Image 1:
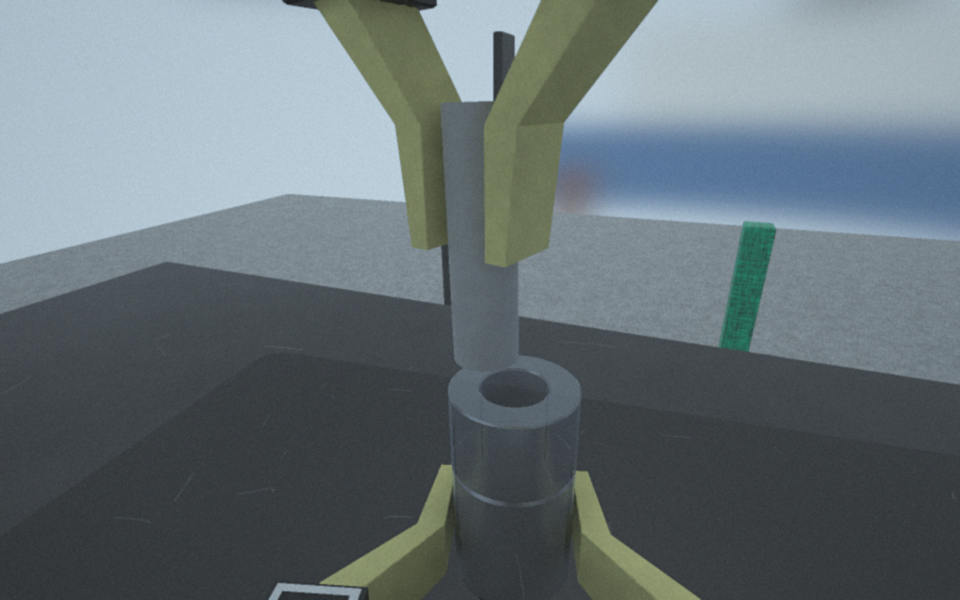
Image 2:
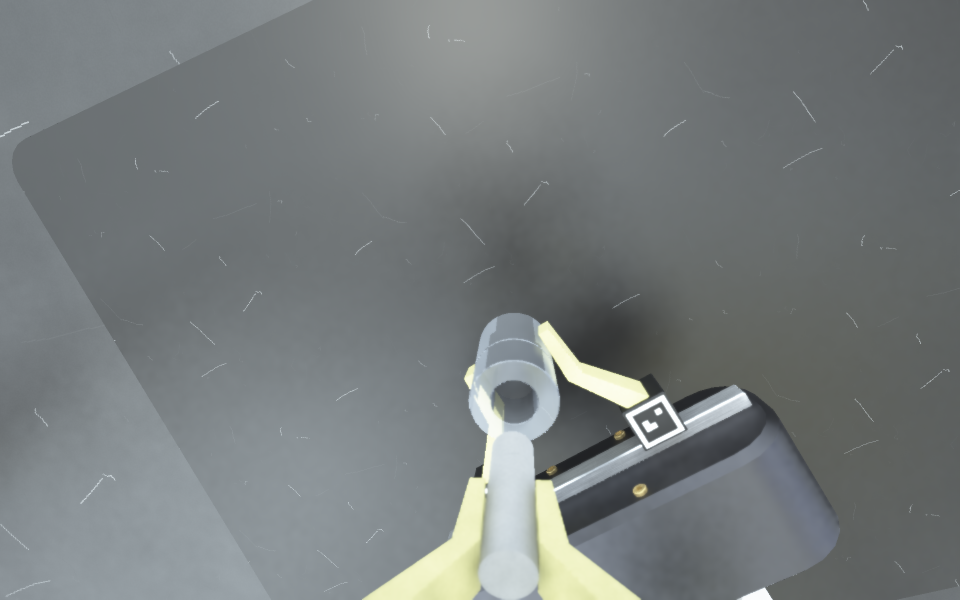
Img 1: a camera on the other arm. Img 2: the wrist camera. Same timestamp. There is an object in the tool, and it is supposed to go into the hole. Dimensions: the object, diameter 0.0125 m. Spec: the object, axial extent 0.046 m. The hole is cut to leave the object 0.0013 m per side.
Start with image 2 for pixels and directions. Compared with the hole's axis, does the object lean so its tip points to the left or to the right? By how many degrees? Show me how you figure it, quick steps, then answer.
Tip at (512, 449)
30 mm back along its center line: (510, 520)
If it were straight, that would be at (512, 521)
The difference has a component of 2.0 px to the left
At about 4.2 px/mm, that's 2.0 / 4.2 = 0.5 mm
Its rear end leans asin(0.5 / 30) = 1° that way, so its tip points to the right
Final answer: right, 1 degree
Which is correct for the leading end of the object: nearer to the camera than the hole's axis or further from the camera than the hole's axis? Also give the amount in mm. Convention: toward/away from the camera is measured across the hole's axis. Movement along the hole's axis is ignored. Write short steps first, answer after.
Image 2: tip at (512, 449), hole at (514, 403)
Image 1: tip at (486, 355), hole at (514, 386)
Let g be the gap along the axis, d the offset away from image 2's camera, and s the offset to the right in image 2
s ≈ -0.5 mm
In image 2 it looks 13.7 mm out along the axis: 0.46 g + 0.89 d = 13.7
In image 1 it looks 5.8 mm out along the axis: 0.84 g - 0.45 d - 0.29 s = 5.8
Solving: g = 11.7 mm, d = 9.3 mm
Final answer: further, 9.3 mm
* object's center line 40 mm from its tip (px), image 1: (480, 140)
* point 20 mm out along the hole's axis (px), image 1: (515, 301)
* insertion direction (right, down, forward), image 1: [0.02, 0.93, 0.38]
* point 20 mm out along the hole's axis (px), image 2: (514, 436)
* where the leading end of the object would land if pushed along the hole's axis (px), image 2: (512, 429)
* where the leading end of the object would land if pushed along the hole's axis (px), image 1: (487, 405)
